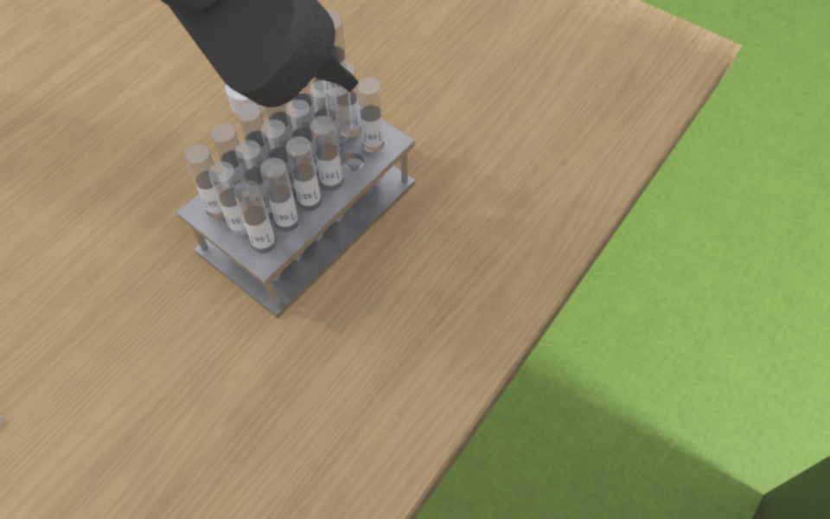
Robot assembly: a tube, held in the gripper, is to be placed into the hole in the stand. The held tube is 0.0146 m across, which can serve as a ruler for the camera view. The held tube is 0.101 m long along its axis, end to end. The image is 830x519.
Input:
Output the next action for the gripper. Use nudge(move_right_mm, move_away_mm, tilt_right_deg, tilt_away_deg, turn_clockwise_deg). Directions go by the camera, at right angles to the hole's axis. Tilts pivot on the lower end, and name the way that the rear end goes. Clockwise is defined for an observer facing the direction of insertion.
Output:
nudge(4.6, 2.5, 0, 2, 0)
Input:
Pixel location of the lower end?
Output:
(343, 140)
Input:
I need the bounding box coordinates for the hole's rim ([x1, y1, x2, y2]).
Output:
[341, 153, 364, 171]
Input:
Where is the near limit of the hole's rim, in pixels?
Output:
(353, 171)
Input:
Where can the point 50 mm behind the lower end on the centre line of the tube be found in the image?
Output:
(336, 87)
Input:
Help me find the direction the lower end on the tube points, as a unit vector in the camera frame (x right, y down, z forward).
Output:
[-0.01, 0.49, 0.87]
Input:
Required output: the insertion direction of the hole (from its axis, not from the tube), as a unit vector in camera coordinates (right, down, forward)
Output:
[0.00, 0.52, 0.86]
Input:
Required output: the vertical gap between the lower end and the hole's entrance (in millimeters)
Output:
25.8 mm
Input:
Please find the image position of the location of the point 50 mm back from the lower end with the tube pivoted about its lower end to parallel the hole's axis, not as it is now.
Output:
(336, 85)
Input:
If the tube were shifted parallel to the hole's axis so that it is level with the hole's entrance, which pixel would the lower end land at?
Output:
(346, 165)
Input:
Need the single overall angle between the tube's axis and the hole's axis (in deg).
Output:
2 degrees
